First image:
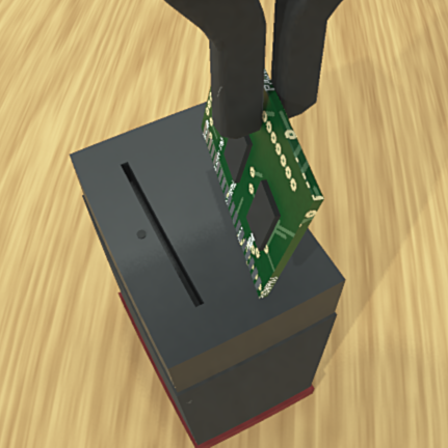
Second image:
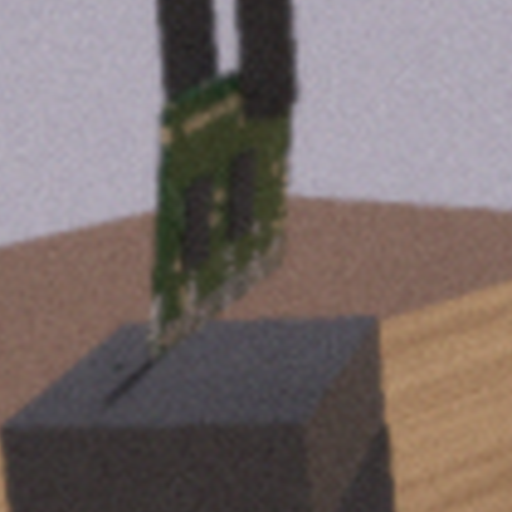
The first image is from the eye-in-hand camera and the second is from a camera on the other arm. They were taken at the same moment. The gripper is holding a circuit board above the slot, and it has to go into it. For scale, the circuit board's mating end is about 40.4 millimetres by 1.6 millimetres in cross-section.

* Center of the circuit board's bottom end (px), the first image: (230, 204)
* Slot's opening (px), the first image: (157, 227)
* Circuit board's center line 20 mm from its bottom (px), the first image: (253, 139)
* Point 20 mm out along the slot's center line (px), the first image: (144, 168)
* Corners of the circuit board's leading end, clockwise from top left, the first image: (200, 128), (208, 127), (266, 296), (258, 297)
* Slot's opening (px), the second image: (144, 368)
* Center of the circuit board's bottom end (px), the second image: (219, 309)
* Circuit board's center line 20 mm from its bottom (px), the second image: (228, 162)
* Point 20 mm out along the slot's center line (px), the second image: (131, 224)
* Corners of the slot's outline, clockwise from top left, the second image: (96, 407), (173, 334), (186, 334), (110, 406)
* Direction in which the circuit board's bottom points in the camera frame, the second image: [-0.04, 0.95, 0.32]
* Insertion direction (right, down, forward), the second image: [0.09, 0.98, 0.16]
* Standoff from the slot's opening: 9.6 mm
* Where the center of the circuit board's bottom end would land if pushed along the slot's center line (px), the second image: (225, 381)
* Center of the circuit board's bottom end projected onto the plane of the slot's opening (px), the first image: (231, 231)
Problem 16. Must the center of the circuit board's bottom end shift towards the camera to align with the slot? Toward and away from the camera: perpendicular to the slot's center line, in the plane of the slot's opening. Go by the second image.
No
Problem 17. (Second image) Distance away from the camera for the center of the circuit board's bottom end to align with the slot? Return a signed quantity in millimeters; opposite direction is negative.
11.4
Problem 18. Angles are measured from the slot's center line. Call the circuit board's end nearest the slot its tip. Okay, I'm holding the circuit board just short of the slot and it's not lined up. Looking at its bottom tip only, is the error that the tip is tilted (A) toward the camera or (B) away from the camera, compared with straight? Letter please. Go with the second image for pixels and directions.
B
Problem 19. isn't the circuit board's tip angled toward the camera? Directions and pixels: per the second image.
no
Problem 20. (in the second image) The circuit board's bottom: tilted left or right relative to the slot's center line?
Left
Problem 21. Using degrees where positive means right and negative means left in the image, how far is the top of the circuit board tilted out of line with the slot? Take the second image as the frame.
7.4°
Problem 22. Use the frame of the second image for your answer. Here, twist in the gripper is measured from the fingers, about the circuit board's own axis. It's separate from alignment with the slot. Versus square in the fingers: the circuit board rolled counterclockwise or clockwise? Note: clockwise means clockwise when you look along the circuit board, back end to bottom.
Clockwise
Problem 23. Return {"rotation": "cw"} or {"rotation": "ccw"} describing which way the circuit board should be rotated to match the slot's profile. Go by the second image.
{"rotation": "ccw"}
